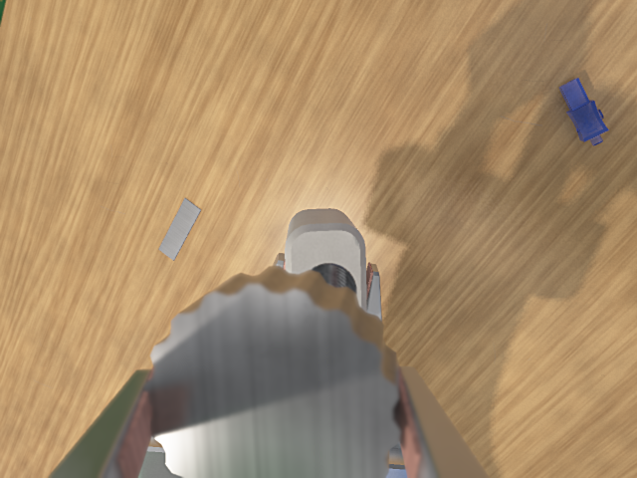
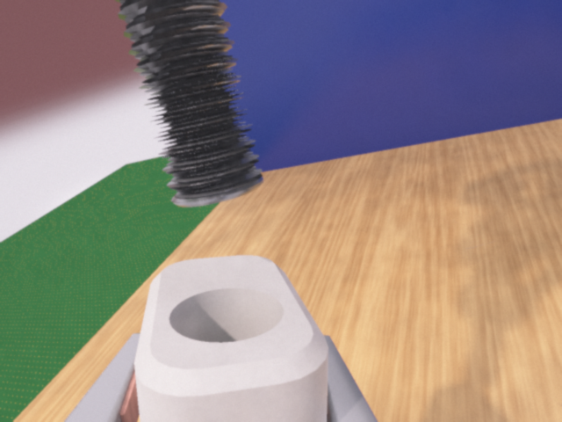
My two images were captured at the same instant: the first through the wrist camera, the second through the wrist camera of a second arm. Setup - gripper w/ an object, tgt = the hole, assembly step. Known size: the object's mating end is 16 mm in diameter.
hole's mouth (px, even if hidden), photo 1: [326, 306]
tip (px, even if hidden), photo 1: [329, 289]
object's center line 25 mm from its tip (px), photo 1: [314, 318]
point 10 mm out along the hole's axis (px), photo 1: [328, 317]
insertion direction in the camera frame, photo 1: [-0.04, -0.17, 0.98]
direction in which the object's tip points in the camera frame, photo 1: [0.16, -0.17, 0.97]
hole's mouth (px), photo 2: [227, 311]
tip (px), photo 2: [219, 192]
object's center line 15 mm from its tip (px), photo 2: [196, 101]
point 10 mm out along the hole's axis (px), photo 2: [224, 249]
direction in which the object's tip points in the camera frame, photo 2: [0.20, 0.94, 0.26]
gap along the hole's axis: 16 mm
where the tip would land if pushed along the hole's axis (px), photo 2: [223, 283]
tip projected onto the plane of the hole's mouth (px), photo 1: [326, 274]
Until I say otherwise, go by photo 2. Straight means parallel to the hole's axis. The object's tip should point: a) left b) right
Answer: a
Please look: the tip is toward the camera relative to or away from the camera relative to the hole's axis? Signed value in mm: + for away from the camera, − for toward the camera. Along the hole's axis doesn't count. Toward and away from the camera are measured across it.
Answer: 11
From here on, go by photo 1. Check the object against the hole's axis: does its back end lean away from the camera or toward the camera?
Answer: toward
